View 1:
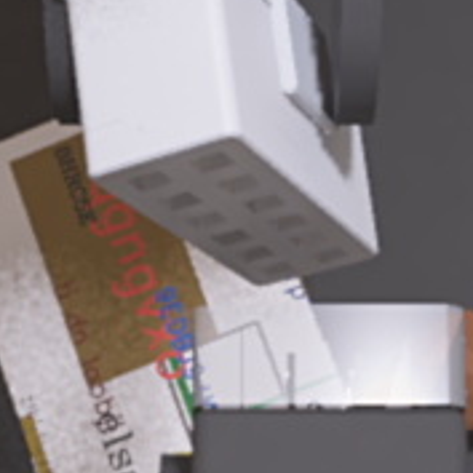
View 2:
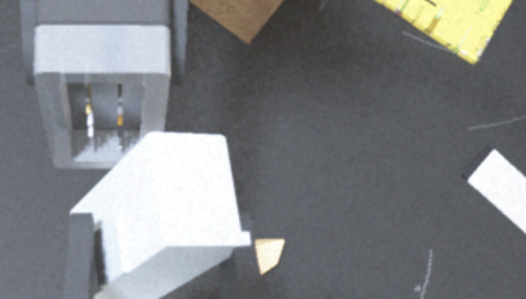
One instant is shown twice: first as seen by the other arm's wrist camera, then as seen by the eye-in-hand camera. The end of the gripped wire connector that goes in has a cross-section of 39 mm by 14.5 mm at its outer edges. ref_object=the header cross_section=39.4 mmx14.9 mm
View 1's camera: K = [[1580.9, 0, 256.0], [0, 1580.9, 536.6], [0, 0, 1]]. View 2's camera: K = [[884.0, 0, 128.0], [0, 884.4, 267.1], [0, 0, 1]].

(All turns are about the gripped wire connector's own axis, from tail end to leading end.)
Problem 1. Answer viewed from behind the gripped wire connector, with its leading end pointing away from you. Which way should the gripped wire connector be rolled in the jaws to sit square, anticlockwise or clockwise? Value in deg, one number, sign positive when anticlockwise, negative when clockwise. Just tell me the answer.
23
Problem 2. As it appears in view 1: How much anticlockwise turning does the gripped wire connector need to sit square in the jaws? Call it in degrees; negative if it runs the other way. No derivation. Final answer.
-23
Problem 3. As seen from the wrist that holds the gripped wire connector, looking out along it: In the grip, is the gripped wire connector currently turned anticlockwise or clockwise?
clockwise
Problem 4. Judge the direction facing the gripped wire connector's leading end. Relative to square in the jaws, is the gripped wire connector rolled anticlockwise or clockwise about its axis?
anticlockwise
